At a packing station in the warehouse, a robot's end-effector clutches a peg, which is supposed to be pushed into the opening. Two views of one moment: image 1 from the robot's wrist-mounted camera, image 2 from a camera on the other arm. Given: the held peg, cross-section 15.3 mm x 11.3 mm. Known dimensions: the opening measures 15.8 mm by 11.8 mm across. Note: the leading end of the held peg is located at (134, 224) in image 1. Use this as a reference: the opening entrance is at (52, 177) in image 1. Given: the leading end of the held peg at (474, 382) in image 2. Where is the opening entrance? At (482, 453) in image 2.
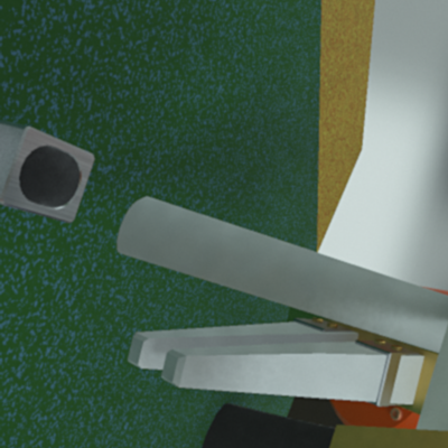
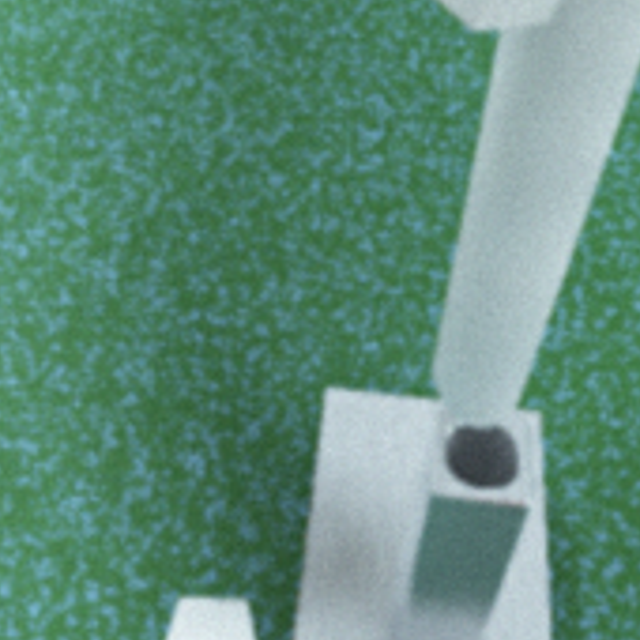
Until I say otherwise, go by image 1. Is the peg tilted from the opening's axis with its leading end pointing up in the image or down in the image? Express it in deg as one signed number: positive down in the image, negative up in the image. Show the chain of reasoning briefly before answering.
Leading end at (134, 224)
50 mm back along its center line: (366, 299)
If it were straight, that would be at (360, 283)
The difference has a component of 16.1 px down in the image
At about 4.85 px/mm, that's 16.1 / 4.85 = 3.3 mm
Its tail end leans asin(3.3 / 50) = 4° that way, so its leading end points up in the image
So: -4

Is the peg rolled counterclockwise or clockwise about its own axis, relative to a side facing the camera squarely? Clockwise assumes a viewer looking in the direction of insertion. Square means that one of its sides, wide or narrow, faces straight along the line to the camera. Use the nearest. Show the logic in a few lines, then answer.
Across its leading end, its midline runs from (128, 249) to (140, 199)
Square to the camera, that would run from (124, 250) to (144, 198)
So it's rolled about 21° counterclockwise
So: Counterclockwise

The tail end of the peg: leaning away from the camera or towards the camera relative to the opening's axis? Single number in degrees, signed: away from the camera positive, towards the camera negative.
19

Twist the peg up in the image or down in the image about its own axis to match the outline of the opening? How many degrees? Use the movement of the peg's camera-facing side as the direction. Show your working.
Across its leading end, its midline runs from (128, 249) to (140, 199)
Matched to the opening, that would run from (124, 250) to (144, 198)
So it's rolled about 21° down in the image
So: Up, 21 degrees

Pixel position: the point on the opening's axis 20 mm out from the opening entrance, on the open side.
(138, 199)

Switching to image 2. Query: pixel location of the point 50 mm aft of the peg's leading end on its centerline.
(538, 152)

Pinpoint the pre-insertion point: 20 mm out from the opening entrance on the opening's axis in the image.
(510, 360)

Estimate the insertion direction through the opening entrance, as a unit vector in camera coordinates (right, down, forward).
[-0.01, 0.63, 0.78]

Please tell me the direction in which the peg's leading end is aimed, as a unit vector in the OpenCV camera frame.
[0.09, 0.35, 0.93]

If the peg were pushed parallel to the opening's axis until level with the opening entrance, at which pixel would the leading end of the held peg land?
(452, 466)

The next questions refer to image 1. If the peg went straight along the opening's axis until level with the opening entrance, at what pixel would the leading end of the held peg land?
(57, 204)

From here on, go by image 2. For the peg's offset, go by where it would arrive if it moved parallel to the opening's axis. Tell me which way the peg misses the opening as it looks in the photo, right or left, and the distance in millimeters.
Left, 4.1 millimeters

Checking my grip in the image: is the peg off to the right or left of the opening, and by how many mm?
Left, 4.1 mm
